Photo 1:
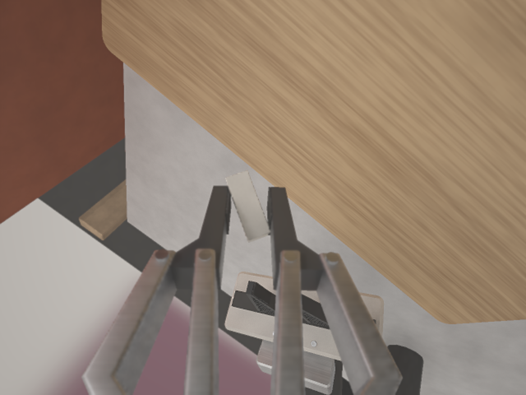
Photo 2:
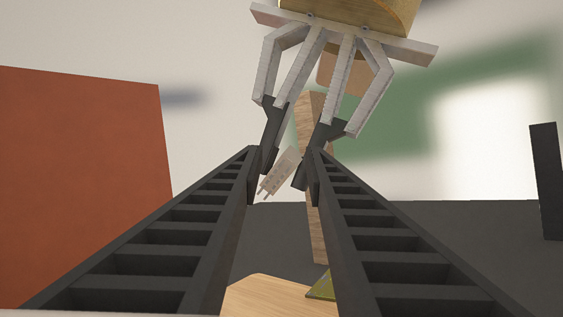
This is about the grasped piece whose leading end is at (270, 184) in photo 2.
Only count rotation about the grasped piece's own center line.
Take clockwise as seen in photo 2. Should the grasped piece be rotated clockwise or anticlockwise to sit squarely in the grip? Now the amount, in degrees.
anticlockwise, 21°

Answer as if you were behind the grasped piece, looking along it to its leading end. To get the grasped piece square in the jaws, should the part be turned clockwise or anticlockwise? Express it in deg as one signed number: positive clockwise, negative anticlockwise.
+21

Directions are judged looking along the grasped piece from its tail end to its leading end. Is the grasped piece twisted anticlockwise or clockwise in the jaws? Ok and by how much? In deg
anticlockwise, 21°

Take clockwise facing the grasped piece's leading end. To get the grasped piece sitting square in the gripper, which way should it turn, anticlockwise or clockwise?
anticlockwise
